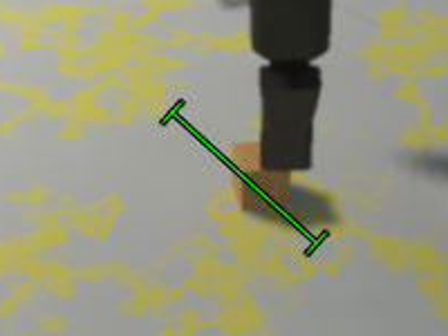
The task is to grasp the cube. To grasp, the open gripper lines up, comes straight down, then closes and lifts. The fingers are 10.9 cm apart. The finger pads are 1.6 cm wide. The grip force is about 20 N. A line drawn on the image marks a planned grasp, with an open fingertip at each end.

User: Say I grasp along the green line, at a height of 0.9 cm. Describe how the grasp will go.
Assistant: It's held firmly, and lifts cleanly.
